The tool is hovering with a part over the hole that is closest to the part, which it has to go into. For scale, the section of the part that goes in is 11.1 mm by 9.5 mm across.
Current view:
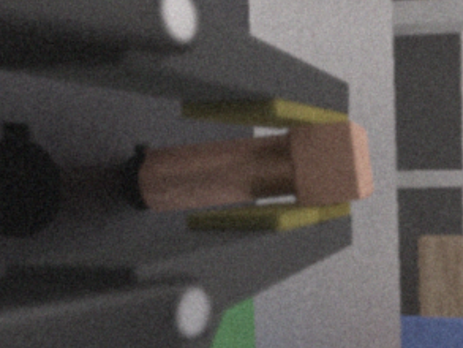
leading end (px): (152,185)
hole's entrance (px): (143,182)
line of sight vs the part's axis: 64 degrees
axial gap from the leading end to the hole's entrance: 2.9 mm
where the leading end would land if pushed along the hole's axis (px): (137,185)
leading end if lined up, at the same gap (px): (157,182)

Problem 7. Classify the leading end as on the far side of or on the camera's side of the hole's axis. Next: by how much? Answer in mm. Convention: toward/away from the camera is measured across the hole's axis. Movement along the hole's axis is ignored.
1.5 mm to the camera's side

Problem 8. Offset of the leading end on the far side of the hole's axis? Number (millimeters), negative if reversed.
-1.5

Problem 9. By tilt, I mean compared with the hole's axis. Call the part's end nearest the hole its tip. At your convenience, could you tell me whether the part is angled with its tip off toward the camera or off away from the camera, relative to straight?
Toward

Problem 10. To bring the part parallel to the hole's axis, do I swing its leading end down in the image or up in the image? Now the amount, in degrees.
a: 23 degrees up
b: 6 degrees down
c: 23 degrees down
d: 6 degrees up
d

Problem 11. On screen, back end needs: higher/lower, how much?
Lower, 6°
